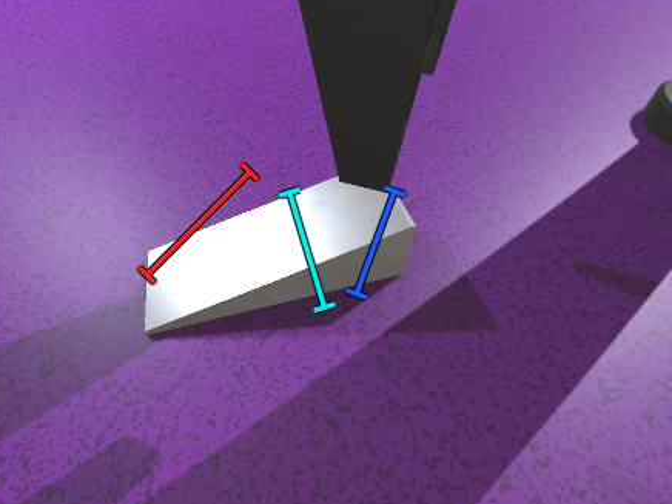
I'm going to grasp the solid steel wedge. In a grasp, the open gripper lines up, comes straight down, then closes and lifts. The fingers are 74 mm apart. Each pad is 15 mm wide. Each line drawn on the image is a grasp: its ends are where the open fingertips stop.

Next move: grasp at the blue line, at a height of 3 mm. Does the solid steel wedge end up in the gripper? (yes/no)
no
